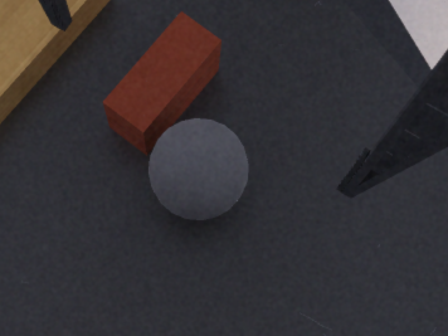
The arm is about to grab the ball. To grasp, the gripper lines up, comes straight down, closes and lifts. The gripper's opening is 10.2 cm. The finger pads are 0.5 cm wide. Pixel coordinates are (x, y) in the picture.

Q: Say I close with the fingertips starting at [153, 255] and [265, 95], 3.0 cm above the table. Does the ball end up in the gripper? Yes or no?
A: Yes
